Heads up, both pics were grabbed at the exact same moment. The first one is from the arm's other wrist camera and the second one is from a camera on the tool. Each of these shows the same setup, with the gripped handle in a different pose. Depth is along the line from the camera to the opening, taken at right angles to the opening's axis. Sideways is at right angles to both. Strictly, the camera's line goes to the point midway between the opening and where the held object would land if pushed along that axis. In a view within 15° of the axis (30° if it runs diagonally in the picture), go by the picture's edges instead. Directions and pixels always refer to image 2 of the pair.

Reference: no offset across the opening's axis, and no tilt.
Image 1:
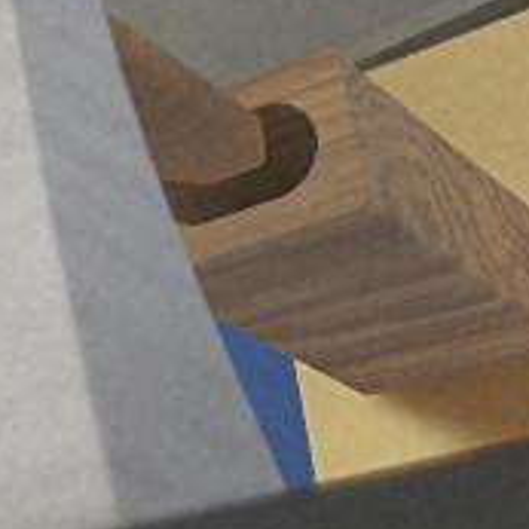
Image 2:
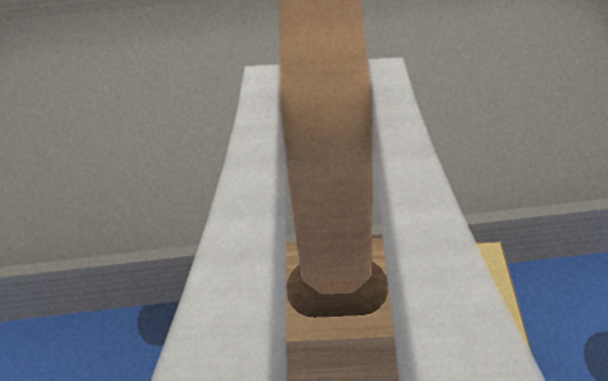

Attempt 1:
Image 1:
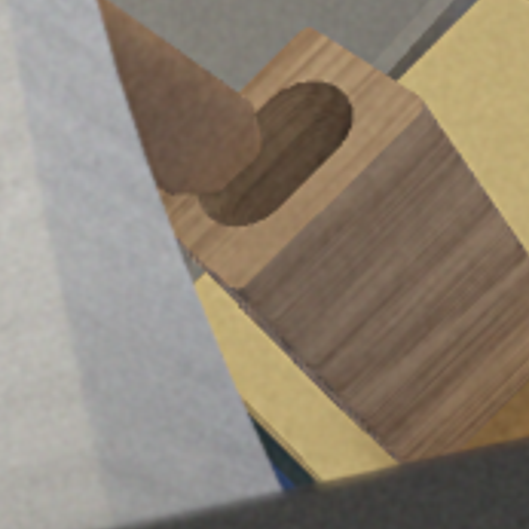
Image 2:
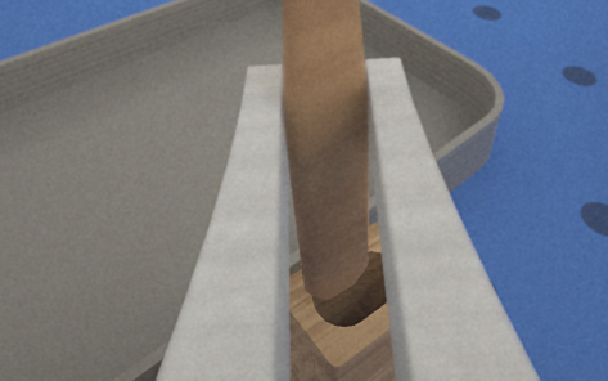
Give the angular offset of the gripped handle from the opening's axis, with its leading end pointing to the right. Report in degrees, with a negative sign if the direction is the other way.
4.6
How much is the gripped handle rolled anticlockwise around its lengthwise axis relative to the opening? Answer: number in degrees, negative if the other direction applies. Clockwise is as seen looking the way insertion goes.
-8.8
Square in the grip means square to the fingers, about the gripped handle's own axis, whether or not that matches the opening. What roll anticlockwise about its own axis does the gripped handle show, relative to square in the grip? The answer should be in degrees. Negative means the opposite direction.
27.5
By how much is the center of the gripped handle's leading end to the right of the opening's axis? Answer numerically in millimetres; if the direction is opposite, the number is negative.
-3.0

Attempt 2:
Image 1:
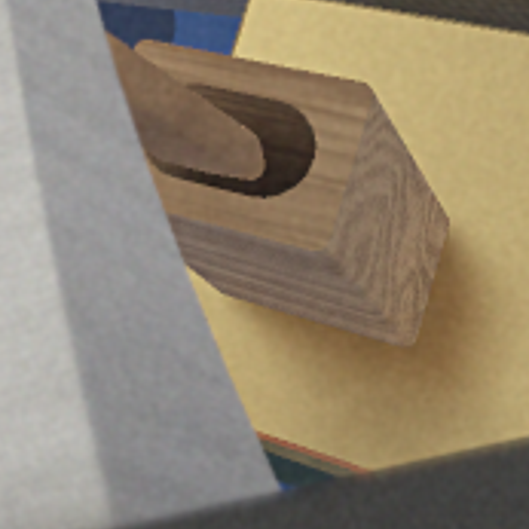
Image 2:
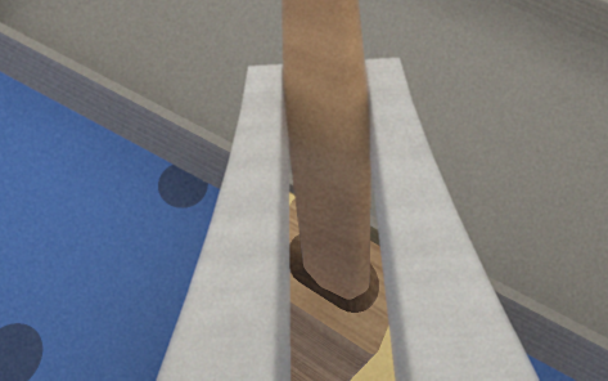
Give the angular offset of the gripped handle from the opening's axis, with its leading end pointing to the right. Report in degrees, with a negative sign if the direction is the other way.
15.8
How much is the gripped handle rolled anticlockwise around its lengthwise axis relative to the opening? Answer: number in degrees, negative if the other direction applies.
0.3
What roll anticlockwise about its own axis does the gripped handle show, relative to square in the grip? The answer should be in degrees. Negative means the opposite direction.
-28.7
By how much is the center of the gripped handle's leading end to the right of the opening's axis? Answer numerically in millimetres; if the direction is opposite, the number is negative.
1.6

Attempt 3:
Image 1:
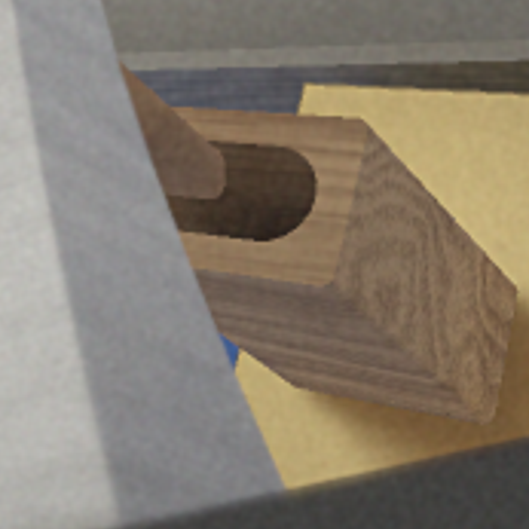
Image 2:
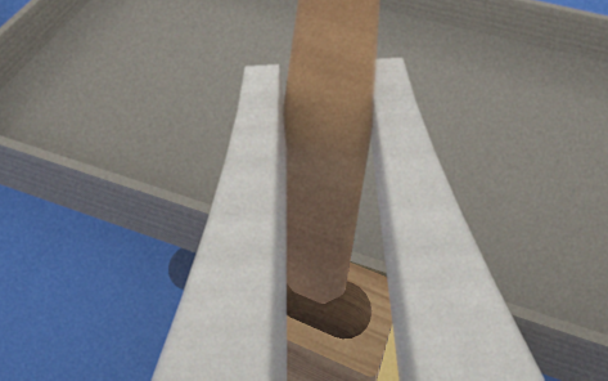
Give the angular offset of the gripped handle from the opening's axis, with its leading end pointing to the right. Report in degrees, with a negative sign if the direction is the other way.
-0.1
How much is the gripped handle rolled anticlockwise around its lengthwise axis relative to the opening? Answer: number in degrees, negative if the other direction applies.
0.0
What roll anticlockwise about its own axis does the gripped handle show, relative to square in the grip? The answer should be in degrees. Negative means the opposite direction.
-23.2
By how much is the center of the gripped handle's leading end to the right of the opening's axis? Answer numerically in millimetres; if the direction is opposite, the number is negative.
-1.9

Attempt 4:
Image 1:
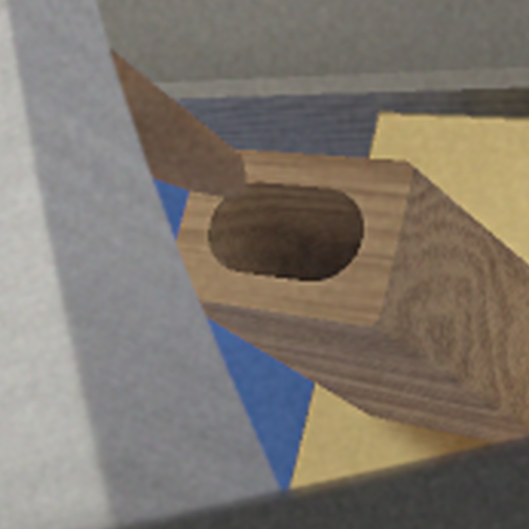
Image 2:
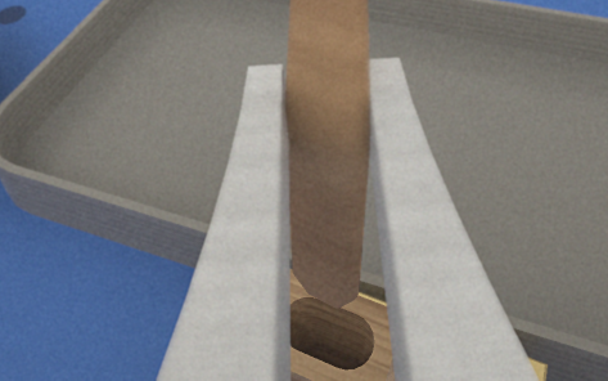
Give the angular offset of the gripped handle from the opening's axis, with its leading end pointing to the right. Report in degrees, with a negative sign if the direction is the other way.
-1.9
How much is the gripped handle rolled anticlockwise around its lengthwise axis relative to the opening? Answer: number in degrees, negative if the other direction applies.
-5.1
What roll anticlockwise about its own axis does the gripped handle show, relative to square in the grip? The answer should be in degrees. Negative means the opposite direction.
-29.5
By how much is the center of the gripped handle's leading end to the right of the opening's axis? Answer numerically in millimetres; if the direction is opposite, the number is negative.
0.0
